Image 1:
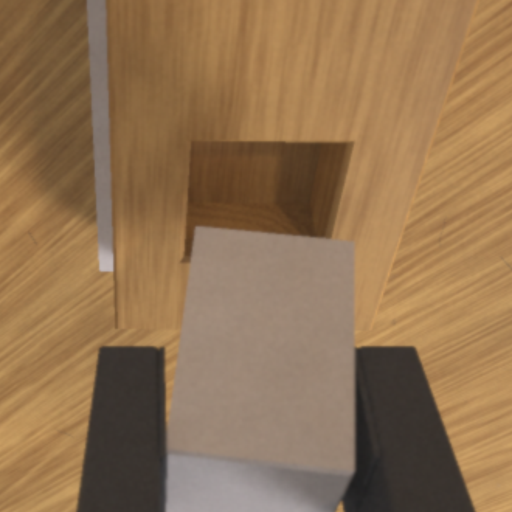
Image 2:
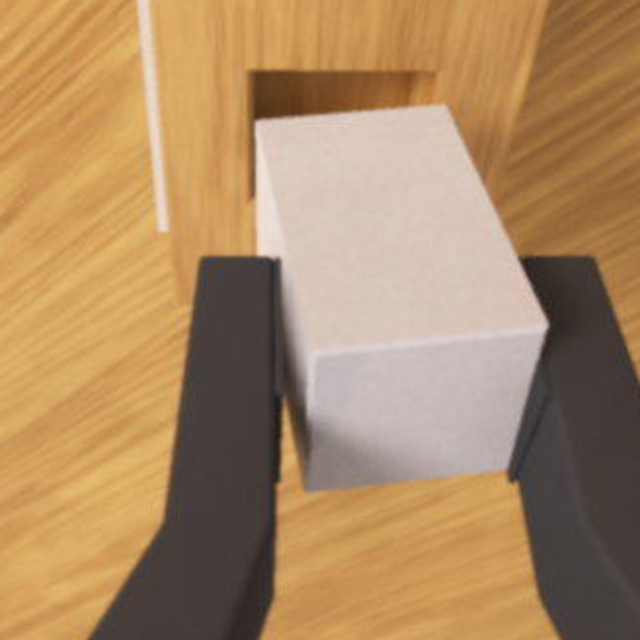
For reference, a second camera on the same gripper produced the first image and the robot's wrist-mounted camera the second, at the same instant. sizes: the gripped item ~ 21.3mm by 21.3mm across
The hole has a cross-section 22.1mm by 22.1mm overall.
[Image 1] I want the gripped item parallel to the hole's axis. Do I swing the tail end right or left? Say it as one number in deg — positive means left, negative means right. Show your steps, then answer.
Leading end at (265, 280)
30 mm back along its center line: (252, 465)
If it were straight, that would be at (288, 454)
The difference has a component of 38.0 px left
At about 8.12 px/mm, that's 38.0 / 8.12 = 4.7 mm
Its tail end leans asin(4.7 / 30) = 9° that way, so its leading end points right
=> -9
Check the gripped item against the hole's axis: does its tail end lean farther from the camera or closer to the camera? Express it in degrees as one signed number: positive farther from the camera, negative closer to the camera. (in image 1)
+5
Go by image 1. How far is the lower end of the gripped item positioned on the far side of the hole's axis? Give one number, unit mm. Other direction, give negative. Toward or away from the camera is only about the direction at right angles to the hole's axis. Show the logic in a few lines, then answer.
Image 1: leading end at (265, 280), hole at (260, 206)
Image 2: leading end at (345, 185), hole at (339, 143)
Let g be the gap along the axis, d the offset away from image 1's camera, and s the offset to the right in image 1
s ≈ -0.7 mm
In image 1 it looks 10.7 mm out along the axis: 0.65 g + 0.76 d = 10.7
In image 2 it looks 5.0 mm out along the axis: 0.69 g - 0.73 d + 0.07 s = 5.0
Solving: g = 11.7 mm, d = 4.1 mm
=> +4.1
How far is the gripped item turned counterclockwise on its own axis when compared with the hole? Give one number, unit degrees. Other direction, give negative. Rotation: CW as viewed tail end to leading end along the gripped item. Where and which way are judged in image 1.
+1
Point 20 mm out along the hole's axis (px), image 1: (273, 302)
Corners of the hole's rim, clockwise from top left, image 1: (191, 144), (348, 145), (321, 260), (184, 259)
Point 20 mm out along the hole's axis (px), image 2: (348, 261)
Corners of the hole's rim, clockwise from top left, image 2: (254, 74), (437, 76), (414, 203), (252, 202)
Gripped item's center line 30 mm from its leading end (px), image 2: (406, 378)
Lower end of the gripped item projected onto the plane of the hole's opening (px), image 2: (340, 118)
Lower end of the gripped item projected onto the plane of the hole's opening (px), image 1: (258, 227)
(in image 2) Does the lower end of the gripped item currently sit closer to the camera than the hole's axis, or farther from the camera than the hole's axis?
Closer
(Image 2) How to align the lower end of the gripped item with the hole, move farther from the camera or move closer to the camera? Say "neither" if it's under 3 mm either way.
Farther
